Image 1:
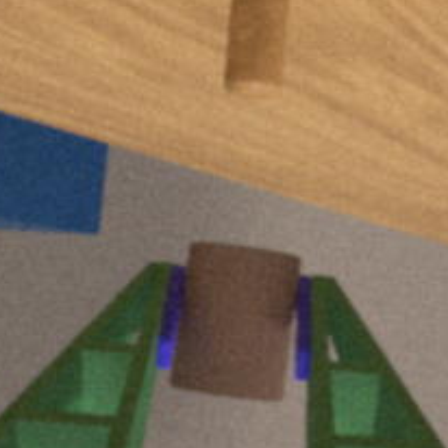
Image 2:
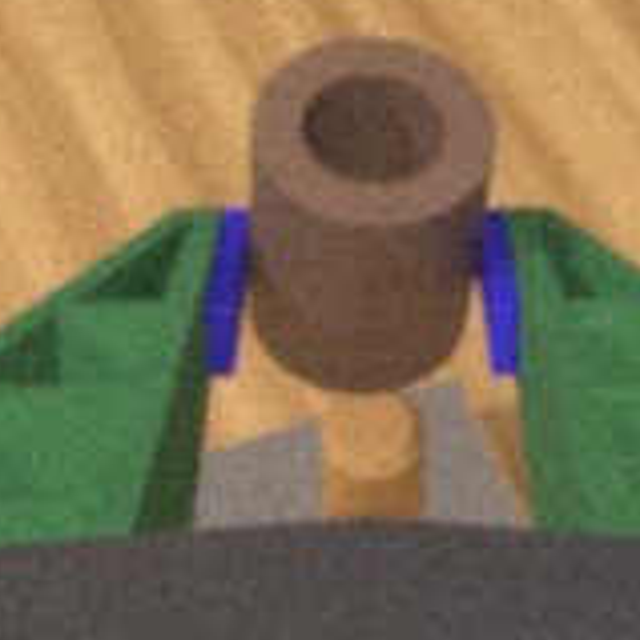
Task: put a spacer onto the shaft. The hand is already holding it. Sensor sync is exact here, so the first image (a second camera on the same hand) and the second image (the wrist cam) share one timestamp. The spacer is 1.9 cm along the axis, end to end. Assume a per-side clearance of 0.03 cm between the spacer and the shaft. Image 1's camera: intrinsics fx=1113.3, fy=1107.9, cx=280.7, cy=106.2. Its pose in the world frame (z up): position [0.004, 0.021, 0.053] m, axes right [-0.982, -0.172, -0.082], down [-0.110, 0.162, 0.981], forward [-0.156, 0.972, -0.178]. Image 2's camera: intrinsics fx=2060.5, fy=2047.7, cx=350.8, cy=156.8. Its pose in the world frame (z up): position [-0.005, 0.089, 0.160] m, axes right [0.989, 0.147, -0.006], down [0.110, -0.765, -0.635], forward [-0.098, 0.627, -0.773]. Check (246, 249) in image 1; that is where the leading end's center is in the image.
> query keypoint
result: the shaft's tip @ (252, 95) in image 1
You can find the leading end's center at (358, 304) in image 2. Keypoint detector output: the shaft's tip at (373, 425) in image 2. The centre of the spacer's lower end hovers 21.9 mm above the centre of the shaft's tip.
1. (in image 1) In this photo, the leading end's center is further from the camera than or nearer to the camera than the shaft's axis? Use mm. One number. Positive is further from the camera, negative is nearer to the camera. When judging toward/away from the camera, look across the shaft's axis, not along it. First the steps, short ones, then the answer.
Image 1: leading end at (246, 249), shaft at (252, 95)
Image 2: leading end at (358, 304), shaft at (373, 425)
Let g be the gap along the axis, d the offset away from image 1's camera, and s the offset to the right in image 1
s ≈ 1.0 mm
In image 1 it looks 20.7 mm out along the axis: 0.98 g + 0.19 d = 20.7
In image 2 it looks 8.2 mm out along the axis: 0.53 g + 0.85 d = 8.2
Solving: g = 21.9 mm, d = -4.0 mm
=> -4.0
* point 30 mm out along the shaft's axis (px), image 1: (233, 309)
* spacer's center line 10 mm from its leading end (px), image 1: (235, 324)
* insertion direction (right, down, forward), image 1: [0.08, -0.98, 0.18]
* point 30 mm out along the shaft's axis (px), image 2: (374, 185)
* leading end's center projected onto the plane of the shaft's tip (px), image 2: (359, 469)
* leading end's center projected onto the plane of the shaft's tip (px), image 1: (260, 90)

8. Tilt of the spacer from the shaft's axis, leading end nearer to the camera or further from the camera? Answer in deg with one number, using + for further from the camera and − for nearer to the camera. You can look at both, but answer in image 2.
0
